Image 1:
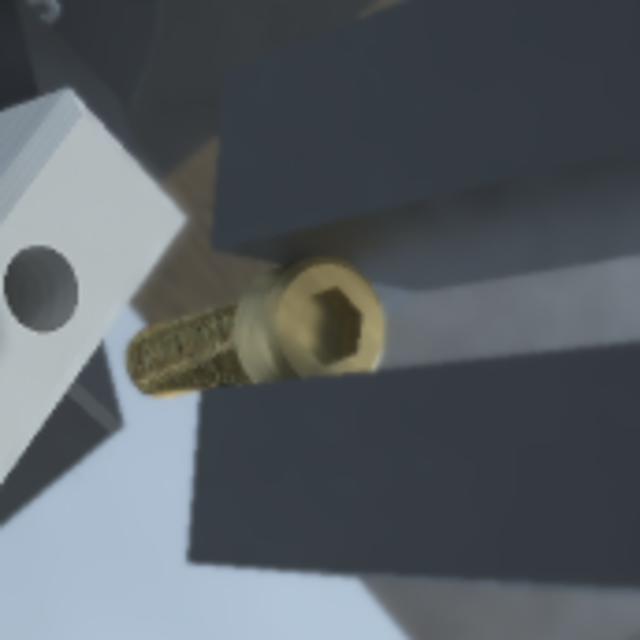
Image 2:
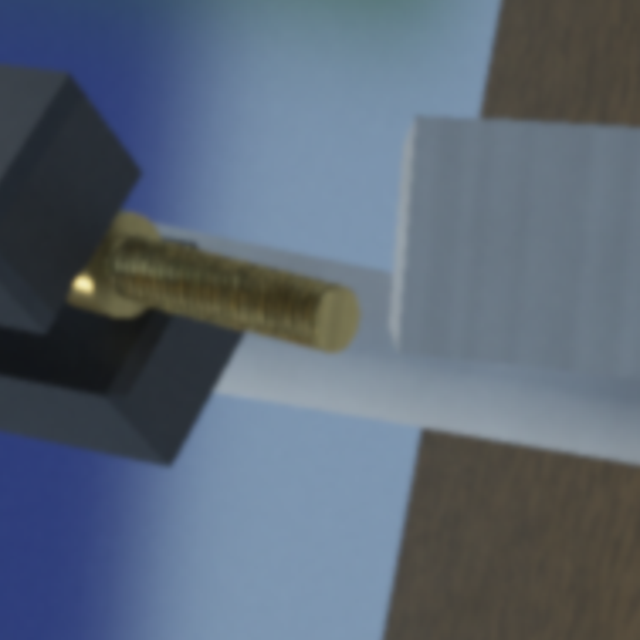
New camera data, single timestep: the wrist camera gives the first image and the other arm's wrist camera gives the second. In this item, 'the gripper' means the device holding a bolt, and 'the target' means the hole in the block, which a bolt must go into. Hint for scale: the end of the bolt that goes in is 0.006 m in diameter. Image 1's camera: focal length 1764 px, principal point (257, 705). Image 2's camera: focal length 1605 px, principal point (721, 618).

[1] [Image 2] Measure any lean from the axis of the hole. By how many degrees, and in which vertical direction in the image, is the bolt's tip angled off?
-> 7° down
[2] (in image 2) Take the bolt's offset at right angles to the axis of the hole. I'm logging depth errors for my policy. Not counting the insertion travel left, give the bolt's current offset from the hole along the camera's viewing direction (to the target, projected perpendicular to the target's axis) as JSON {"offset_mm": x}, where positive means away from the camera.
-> {"offset_mm": 4}
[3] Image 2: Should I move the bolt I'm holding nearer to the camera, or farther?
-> I should move it nearer.
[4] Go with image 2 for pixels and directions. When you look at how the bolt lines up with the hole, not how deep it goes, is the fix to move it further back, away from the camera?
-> No
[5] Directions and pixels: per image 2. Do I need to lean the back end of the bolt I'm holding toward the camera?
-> Yes.
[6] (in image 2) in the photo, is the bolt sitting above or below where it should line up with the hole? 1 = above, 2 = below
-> 2
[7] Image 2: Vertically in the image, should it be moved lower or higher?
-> Higher
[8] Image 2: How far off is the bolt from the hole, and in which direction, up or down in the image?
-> 6 mm down
